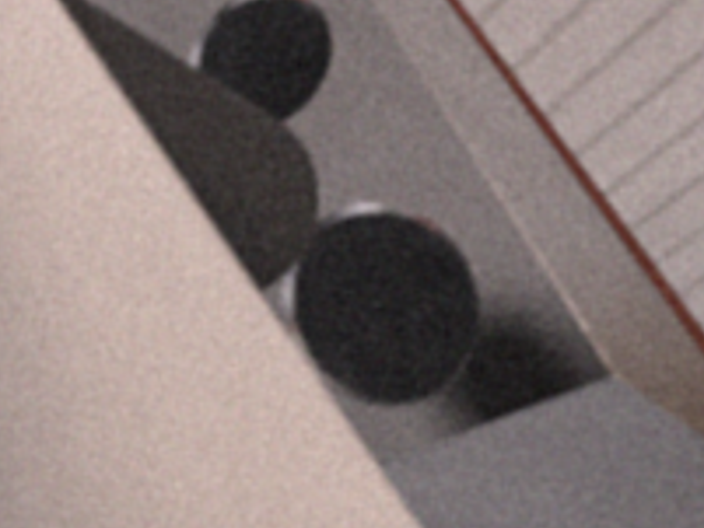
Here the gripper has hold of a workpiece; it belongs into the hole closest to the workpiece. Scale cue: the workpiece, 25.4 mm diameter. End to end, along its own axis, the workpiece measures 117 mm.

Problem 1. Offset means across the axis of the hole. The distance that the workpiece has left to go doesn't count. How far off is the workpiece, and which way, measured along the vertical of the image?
0.9 mm toward the top

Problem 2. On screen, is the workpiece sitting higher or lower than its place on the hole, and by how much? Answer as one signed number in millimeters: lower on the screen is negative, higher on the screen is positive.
+0.9 mm

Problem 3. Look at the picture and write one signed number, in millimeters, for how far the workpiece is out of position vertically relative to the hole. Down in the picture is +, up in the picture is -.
-0.9 mm
